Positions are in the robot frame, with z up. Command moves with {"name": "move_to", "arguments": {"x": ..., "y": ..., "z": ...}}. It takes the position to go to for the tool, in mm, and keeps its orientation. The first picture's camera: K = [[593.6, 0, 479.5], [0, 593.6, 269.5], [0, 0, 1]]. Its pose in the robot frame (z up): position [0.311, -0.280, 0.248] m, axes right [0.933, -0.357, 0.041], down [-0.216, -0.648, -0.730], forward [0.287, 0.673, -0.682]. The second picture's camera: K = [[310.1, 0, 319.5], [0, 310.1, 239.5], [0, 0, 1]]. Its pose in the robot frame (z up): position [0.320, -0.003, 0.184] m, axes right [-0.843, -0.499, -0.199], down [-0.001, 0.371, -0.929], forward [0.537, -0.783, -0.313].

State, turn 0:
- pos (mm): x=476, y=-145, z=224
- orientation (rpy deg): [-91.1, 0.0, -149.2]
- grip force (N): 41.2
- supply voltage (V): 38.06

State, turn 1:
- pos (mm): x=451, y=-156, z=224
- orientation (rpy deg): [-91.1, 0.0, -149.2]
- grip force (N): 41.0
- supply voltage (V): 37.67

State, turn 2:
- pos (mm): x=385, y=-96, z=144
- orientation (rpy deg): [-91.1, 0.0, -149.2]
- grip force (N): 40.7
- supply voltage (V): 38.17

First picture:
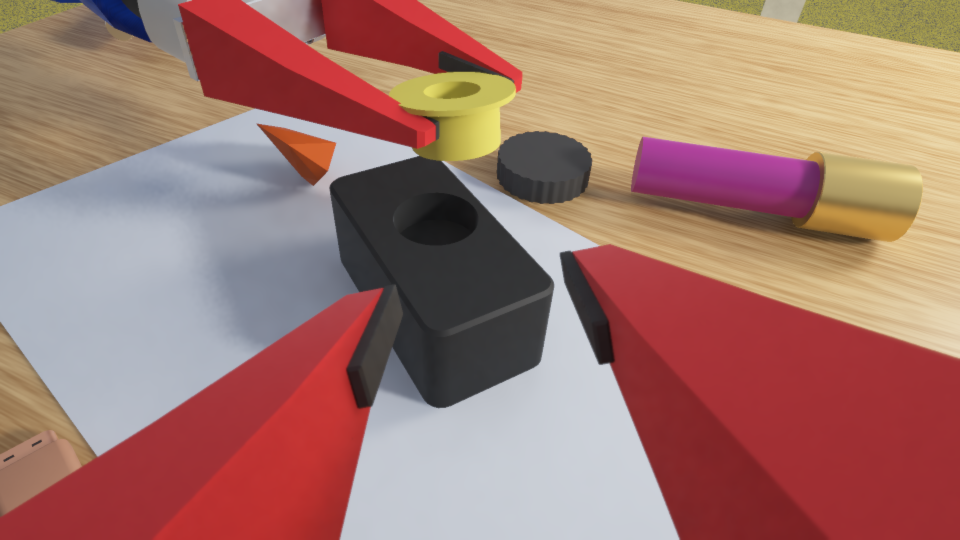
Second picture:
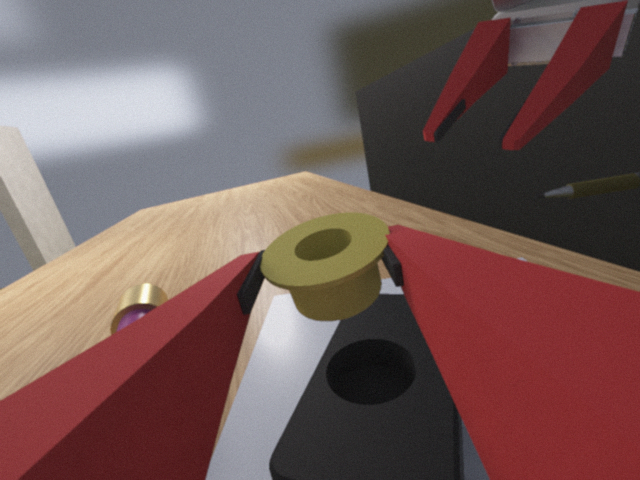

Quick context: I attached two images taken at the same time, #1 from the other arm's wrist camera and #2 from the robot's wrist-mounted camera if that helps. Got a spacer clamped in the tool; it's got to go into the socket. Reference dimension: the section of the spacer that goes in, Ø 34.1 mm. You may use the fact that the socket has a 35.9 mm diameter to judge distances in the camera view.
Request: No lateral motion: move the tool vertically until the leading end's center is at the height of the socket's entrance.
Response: {"name": "move_to", "arguments": {"x": 385, "y": -96, "z": 109}}
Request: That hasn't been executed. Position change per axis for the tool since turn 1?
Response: x=-66, y=60, z=-80
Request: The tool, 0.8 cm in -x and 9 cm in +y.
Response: {"name": "move_to", "arguments": {"x": 377, "y": -6, "z": 144}}
